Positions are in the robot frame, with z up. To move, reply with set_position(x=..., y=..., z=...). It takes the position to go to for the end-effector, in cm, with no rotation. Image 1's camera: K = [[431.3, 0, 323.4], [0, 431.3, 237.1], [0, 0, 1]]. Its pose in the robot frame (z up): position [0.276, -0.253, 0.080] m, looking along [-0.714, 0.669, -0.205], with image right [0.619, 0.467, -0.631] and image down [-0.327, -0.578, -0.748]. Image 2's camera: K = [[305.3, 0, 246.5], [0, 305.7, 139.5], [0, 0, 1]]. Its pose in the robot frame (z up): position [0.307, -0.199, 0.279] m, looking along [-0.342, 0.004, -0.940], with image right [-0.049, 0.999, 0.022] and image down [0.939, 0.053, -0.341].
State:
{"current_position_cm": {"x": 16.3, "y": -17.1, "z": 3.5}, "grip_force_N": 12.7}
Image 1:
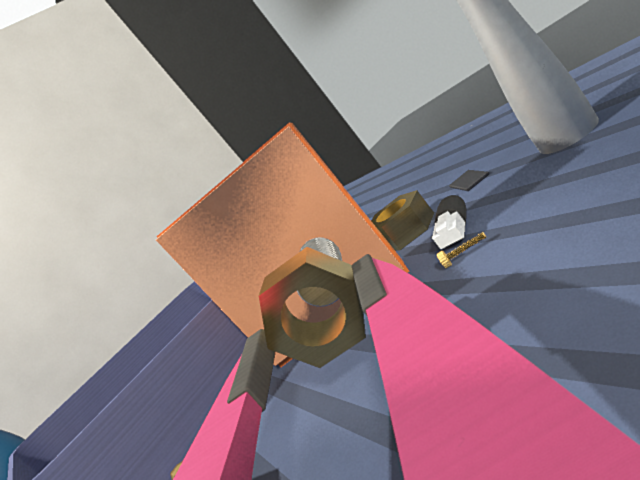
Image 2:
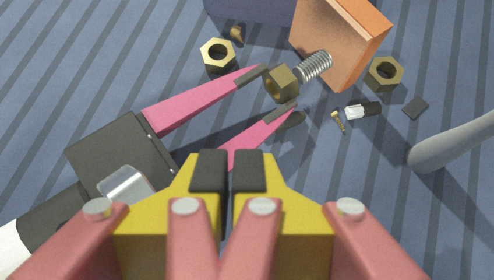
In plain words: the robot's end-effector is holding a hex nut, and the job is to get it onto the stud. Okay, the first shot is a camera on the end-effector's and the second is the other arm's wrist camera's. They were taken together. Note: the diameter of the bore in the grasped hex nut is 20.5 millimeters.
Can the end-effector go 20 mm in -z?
set_position(x=16.3, y=-17.1, z=1.5)
